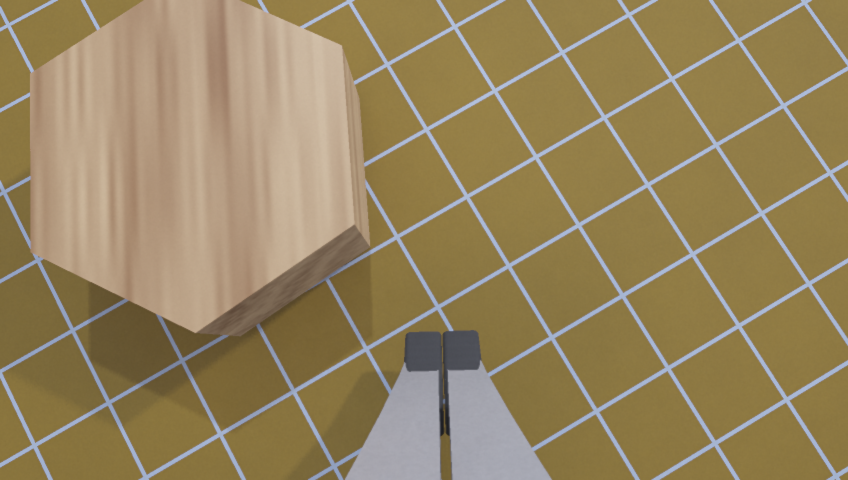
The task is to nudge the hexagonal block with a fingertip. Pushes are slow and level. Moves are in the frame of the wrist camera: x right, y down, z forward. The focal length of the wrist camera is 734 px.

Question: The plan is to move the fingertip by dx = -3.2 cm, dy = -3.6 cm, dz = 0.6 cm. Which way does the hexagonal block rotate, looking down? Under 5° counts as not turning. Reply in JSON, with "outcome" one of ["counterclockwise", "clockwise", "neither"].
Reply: {"outcome": "counterclockwise"}

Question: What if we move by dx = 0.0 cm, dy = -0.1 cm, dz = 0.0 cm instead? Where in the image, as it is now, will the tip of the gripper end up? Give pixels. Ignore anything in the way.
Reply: (442, 340)
